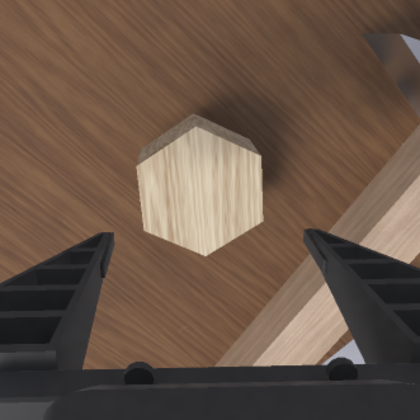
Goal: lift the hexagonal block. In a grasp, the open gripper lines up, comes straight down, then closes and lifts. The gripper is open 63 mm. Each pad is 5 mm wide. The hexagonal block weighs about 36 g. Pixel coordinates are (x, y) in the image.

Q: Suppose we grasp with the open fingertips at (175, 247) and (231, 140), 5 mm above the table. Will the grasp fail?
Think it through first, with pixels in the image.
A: Way in: a finger hits the hexagonal block at (233, 151).
Answer: Yes.
